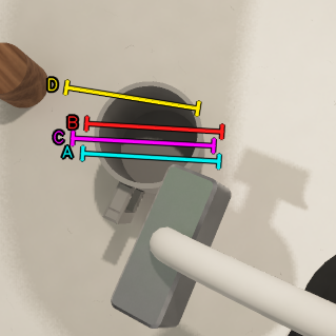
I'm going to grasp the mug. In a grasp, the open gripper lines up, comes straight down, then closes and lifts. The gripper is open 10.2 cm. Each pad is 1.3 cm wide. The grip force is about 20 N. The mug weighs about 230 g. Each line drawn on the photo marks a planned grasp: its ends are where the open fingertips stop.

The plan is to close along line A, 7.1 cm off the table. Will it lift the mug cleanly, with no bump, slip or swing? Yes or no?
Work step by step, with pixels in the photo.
Open fingertips: (82, 153) and (218, 161)
Way in: clear.
The fingers overlap it by 2.7 cm from their tips.
Width at the pads: 7.4 cm
Once gripped, the pads press on it head-on.
Weight: about 230 g
Center of mass: (152, 150), 0.8 cm horizontally from the middle of where it's gripped
The pads can hold that.
Answer: Yes
